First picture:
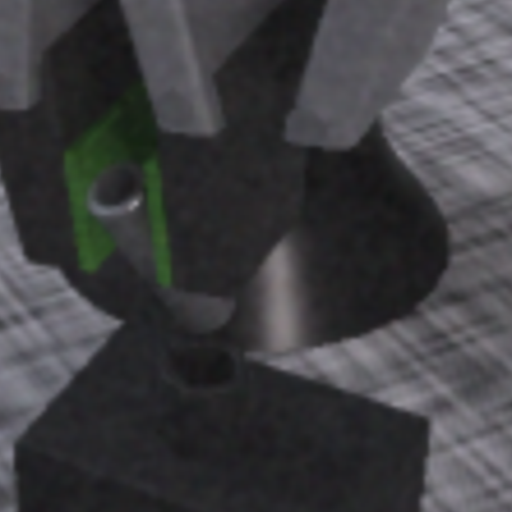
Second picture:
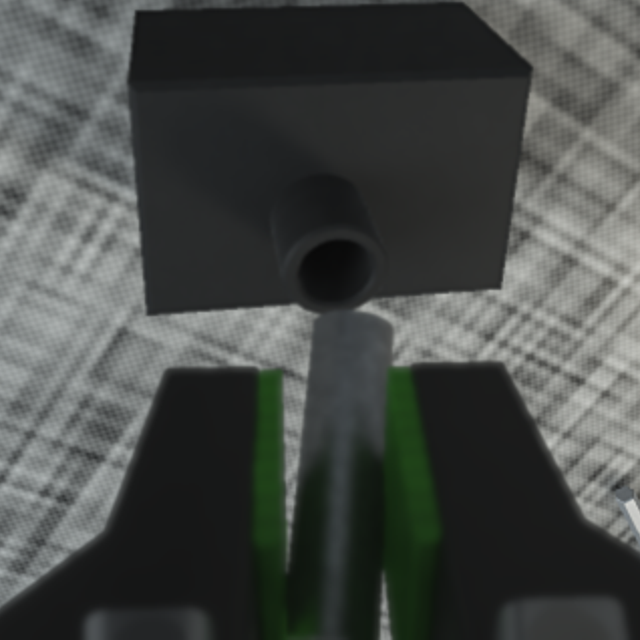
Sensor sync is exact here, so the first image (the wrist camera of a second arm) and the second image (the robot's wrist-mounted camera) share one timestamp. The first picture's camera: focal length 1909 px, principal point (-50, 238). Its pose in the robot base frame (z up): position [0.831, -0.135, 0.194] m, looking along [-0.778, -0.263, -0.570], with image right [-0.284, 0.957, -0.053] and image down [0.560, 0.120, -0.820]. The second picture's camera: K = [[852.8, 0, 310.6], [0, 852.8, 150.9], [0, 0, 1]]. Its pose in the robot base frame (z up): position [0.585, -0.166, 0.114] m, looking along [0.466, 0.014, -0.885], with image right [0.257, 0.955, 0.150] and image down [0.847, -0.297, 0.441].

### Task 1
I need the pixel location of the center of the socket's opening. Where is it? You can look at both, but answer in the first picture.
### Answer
(204, 363)

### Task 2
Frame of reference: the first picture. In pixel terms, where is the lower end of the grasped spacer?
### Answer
(206, 306)

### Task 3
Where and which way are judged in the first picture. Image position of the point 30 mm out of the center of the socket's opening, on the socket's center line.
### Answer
(210, 168)

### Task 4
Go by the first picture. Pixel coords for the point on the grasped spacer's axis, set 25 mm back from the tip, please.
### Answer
(122, 198)

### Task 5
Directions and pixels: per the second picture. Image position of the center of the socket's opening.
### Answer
(336, 273)

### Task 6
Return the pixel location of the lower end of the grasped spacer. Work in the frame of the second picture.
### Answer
(353, 328)

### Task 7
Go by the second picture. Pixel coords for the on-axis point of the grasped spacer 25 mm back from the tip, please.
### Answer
(331, 615)

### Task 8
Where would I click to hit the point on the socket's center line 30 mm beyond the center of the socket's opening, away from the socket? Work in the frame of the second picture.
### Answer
(405, 496)

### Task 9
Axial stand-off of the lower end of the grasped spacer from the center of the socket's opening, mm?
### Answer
9.4 mm

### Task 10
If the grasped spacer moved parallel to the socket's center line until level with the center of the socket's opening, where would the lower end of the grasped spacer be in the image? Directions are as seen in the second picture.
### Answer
(336, 273)

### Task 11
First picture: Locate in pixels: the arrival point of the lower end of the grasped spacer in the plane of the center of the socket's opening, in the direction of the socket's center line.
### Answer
(204, 363)

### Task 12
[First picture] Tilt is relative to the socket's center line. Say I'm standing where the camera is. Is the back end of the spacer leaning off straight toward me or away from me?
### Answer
Toward

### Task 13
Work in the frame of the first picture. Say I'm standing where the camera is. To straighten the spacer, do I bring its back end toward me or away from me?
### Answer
Away

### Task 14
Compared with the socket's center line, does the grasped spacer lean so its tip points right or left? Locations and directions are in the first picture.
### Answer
Right

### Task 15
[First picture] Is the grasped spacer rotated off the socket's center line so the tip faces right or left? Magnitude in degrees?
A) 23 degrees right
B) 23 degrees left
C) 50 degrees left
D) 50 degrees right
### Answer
A

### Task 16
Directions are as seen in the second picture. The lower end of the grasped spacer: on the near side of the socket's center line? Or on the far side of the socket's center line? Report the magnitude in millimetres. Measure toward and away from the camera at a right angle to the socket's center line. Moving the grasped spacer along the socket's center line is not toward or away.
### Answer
Far side, 0.1 mm
